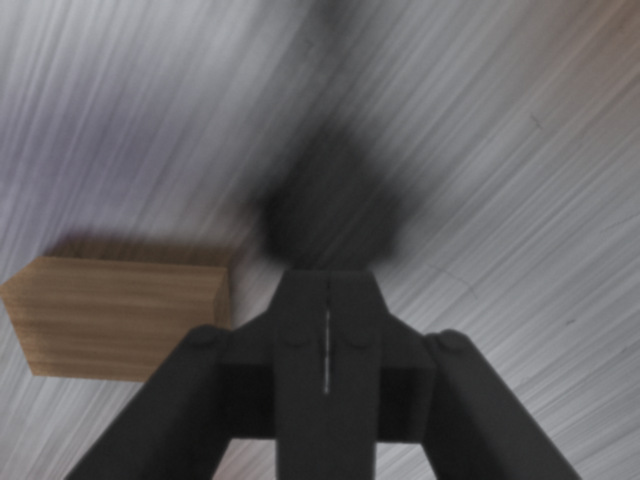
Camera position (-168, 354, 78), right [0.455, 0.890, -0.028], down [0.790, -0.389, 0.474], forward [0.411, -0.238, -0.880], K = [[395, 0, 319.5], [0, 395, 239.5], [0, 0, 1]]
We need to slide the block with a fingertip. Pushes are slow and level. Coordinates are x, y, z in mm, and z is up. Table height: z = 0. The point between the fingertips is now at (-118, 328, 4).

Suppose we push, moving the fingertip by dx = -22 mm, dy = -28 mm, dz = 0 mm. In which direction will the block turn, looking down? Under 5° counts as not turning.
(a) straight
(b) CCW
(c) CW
b

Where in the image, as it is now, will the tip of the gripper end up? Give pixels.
(174, 278)
